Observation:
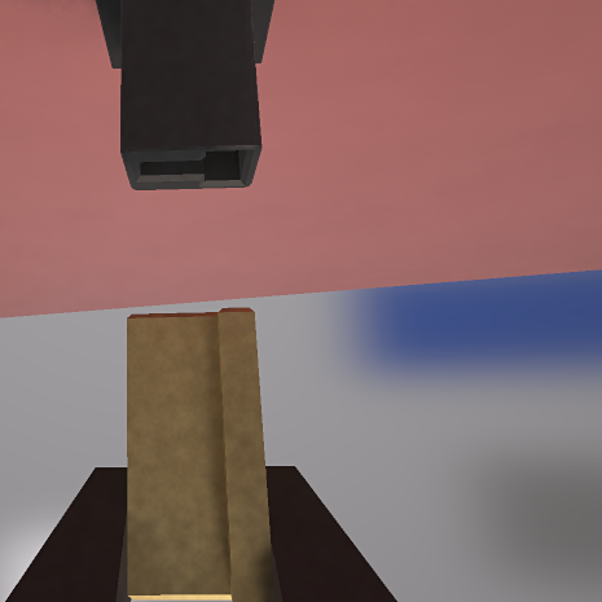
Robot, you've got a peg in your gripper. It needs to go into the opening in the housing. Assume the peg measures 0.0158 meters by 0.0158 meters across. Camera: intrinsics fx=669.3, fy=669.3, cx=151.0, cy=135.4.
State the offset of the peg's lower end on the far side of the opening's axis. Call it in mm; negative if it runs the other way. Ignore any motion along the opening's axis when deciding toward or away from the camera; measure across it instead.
-18.7

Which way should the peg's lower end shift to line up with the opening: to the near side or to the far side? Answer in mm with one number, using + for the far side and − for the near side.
18.7

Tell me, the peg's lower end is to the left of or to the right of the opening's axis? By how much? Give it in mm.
Left, 1.0 mm

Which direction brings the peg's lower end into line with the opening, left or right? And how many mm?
Right, 1.0 mm

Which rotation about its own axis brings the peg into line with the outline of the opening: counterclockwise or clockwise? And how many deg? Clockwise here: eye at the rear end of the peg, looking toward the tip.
0°

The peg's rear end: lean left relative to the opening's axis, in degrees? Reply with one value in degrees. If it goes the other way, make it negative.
0
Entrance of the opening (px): (191, 171)
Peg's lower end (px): (188, 315)
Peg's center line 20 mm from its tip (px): (194, 485)
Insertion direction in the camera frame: [-0.01, -0.93, 0.36]
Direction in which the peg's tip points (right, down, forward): [-0.02, -0.93, 0.36]
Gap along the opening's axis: 25.9 mm
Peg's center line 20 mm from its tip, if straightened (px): (194, 484)
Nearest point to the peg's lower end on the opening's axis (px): (196, 327)
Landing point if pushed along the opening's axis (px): (183, 132)
